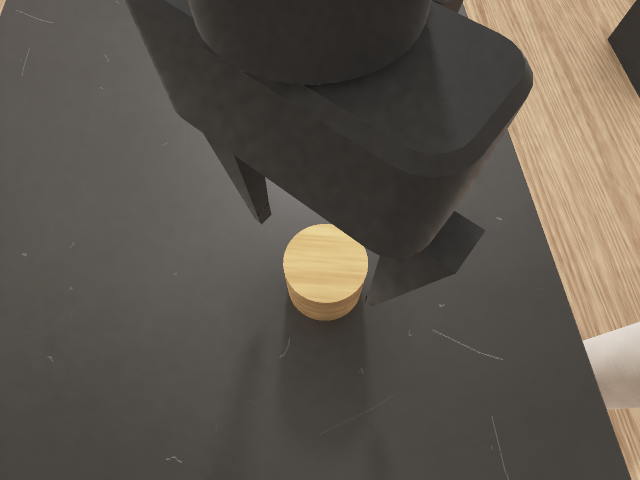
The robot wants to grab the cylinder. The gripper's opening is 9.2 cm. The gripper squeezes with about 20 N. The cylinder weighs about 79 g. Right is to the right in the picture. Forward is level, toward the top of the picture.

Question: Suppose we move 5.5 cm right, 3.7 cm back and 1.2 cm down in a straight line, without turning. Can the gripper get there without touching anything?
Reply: No.
